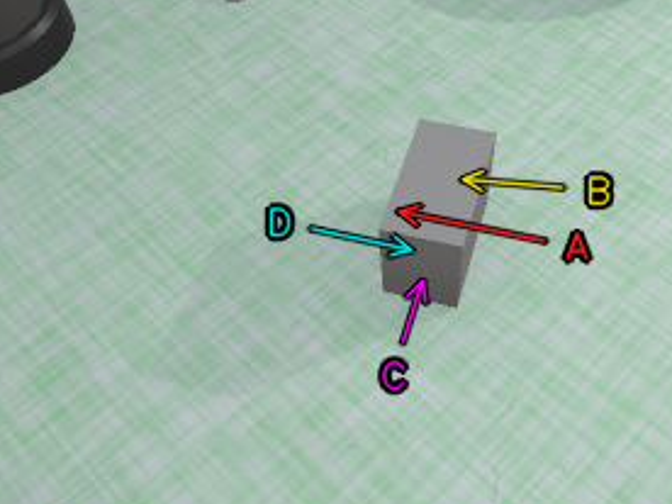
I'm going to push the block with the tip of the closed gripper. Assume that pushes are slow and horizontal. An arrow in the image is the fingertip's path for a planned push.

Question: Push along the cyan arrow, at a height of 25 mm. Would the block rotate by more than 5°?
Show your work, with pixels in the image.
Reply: The push goes from (311, 228) to (411, 249).
In the image, it goes mostly right.
The center of mass is at (438, 214). Projected to the push's height, it's at (438, 205).
The push's line passes below the center of mass.
Pushing right, below the center of mass, turns it counterclockwise.
Answer: Yes
